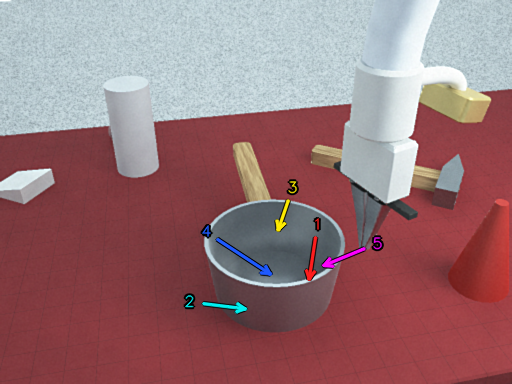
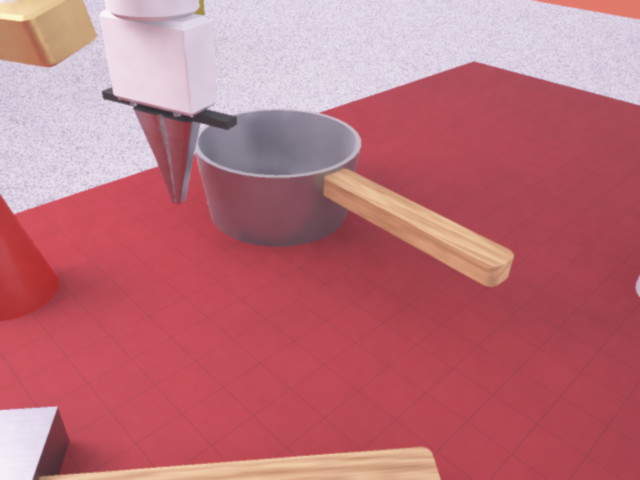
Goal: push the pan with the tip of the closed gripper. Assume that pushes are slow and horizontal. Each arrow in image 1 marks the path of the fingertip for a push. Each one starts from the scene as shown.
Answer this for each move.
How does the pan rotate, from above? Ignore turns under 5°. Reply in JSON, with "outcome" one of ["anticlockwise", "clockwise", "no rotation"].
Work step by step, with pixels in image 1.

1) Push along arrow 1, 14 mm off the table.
Center of mass: (271, 262)
Path: (315, 237) to (309, 279)
Looking along the push, its line passes 38 mm left of the center of mass.
Pushing on the left turns it clockwise.
Answer: {"outcome": "clockwise"}

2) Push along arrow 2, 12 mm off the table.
Center of mass: (271, 262)
Path: (203, 303) to (245, 308)
Looking along the push, its line passes 52 mm right of the center of mass.
Pushing on the right turns it counterclockwise.
Answer: {"outcome": "anticlockwise"}
